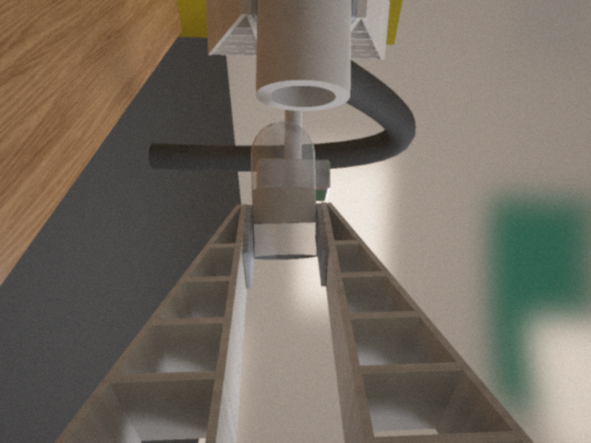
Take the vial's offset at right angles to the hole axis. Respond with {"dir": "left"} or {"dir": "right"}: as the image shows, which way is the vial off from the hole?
{"dir": "left"}

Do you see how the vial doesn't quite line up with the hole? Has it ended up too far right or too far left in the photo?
It's ended up too far left.

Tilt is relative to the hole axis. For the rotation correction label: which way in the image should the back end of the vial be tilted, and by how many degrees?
Left, 2°

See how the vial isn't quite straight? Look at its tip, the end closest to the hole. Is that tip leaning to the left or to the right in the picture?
Left
